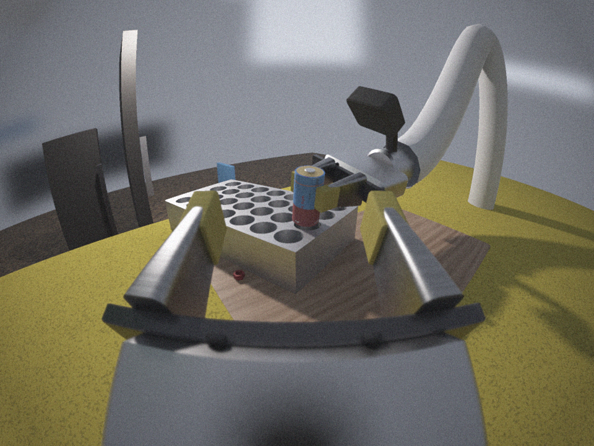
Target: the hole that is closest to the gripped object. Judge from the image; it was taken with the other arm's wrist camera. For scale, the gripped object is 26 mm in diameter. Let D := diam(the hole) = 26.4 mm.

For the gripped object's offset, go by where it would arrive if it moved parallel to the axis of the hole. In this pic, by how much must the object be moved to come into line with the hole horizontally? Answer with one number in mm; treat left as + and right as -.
-2 mm
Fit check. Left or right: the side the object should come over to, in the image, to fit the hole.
Right
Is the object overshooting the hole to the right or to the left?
left
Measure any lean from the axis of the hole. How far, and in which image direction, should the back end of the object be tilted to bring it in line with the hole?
4° to the left
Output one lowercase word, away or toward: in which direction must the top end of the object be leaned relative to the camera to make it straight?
away
